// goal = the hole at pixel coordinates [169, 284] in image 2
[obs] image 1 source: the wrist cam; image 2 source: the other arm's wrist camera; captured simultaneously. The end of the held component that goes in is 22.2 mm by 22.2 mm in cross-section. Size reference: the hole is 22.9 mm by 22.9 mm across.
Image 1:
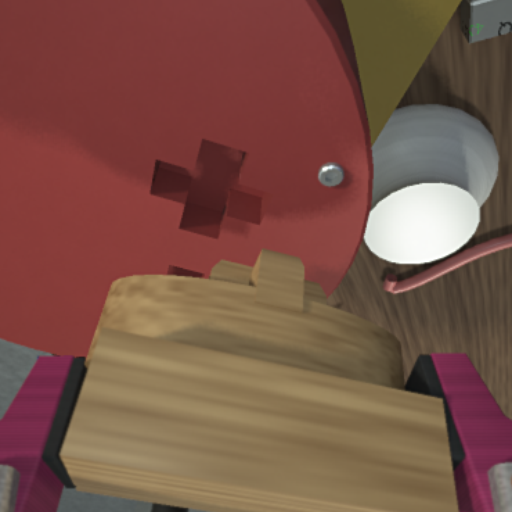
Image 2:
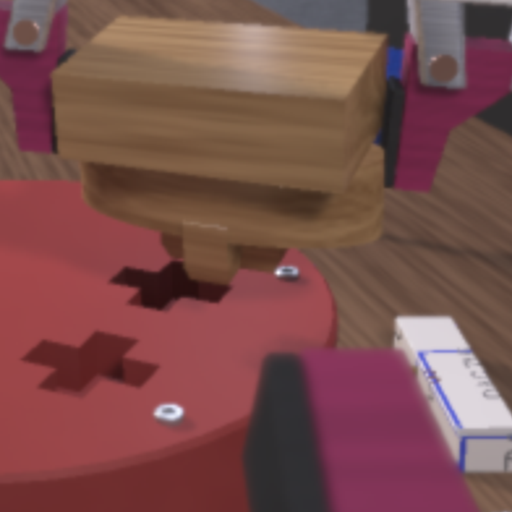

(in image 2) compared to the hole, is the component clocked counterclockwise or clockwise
counterclockwise

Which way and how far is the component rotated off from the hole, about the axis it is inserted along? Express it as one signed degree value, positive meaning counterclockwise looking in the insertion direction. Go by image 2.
+2°

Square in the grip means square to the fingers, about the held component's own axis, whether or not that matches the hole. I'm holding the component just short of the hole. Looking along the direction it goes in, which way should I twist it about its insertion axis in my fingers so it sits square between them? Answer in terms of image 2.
Counterclockwise

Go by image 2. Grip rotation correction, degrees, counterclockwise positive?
+15°

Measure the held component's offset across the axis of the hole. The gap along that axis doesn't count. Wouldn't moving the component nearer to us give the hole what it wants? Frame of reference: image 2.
No

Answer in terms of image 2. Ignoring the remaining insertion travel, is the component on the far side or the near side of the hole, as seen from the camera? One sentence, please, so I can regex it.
It is on the near side.

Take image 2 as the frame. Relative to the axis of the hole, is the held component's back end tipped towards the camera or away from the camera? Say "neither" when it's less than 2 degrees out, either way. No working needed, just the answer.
Towards

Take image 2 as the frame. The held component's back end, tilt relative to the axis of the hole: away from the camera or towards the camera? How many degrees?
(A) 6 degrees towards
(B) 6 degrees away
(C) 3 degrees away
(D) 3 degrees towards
A

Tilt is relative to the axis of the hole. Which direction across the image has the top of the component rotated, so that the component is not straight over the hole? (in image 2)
Left

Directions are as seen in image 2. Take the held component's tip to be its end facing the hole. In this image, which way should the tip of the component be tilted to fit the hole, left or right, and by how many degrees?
Left, 2 degrees
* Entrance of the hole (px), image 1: (210, 194)
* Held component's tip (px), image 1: (265, 280)
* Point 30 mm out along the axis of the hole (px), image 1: (184, 321)
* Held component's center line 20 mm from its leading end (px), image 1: (255, 378)
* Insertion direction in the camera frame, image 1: [0.08, -0.75, 0.65]
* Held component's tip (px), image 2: (227, 256)
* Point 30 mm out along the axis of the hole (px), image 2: (168, 137)
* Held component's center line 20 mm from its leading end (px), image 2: (223, 156)
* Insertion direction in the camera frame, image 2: [0.04, 0.96, 0.29]
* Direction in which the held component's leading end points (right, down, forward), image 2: [0.10, 0.92, 0.38]
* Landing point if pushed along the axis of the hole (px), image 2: (226, 313)
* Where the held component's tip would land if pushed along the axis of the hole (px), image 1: (268, 239)

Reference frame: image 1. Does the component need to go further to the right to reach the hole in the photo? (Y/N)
N

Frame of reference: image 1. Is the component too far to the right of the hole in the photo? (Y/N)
Y

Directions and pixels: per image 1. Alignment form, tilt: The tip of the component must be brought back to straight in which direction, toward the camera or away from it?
The tip must be brought back 6° away from the camera.
